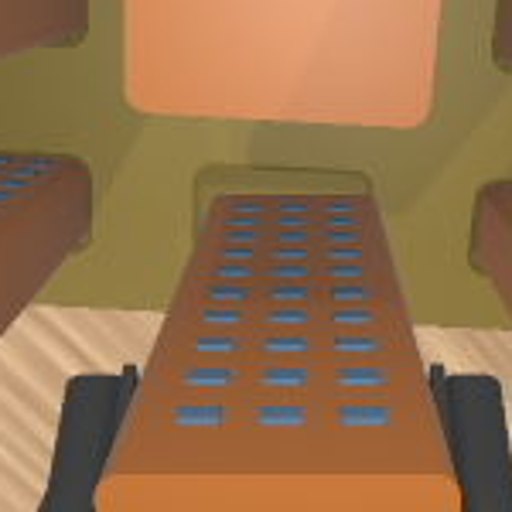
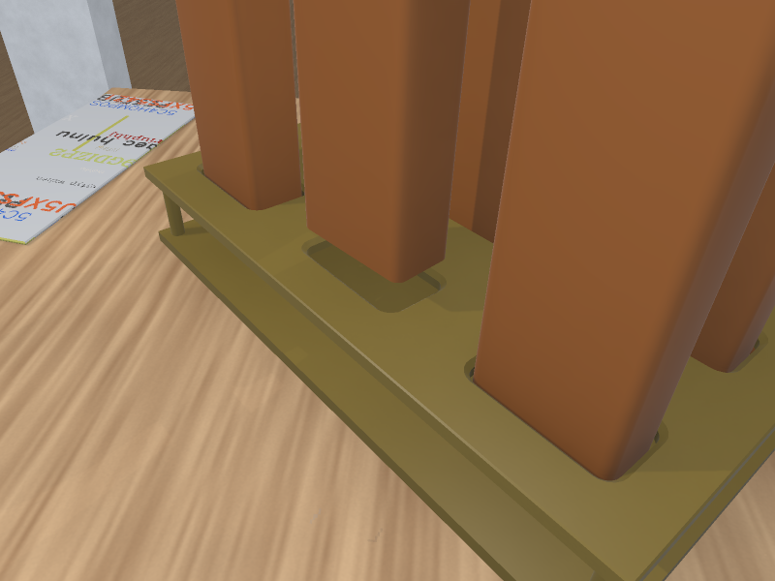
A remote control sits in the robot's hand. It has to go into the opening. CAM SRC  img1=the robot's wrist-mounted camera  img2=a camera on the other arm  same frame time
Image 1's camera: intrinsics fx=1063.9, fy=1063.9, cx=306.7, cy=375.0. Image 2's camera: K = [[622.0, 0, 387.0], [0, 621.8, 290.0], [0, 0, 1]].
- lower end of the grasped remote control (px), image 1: (293, 235)
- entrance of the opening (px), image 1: (282, 216)
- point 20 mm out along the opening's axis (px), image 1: (280, 237)
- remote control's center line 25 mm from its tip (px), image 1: (292, 264)
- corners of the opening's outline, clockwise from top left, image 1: (199, 167), (369, 177), (362, 264), (197, 255)
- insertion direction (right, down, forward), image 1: [0.00, -0.36, 0.93]
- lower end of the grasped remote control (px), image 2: (373, 240)
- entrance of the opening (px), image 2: (371, 263)
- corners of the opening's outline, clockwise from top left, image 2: (301, 246), (357, 223), (447, 282), (388, 313)
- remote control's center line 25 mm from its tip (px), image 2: (375, 153)
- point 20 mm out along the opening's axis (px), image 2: (372, 201)
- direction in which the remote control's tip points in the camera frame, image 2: [-0.03, 0.80, 0.60]
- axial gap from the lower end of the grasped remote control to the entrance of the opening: 10.0 mm
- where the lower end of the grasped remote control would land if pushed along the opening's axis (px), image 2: (373, 270)
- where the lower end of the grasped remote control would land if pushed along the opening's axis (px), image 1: (294, 225)

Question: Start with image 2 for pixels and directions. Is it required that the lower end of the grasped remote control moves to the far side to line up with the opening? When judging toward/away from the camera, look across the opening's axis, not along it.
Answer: yes

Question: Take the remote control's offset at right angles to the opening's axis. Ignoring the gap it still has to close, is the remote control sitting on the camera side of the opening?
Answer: Yes

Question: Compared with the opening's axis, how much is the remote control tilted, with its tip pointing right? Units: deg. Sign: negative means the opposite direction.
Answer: 0

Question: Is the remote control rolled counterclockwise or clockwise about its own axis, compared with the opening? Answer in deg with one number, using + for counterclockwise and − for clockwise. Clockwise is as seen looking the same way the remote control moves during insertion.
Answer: 3

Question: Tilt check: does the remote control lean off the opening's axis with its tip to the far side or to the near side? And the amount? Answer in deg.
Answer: 0°
